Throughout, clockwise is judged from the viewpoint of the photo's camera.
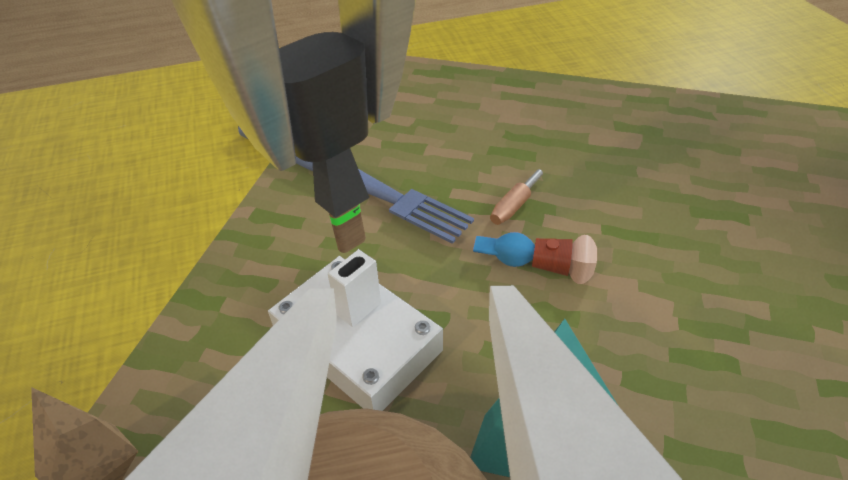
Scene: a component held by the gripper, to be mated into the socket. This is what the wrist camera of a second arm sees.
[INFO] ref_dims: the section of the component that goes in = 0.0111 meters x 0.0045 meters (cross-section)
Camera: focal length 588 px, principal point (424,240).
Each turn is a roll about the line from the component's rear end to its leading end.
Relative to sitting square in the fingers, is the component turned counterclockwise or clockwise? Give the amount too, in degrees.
0°
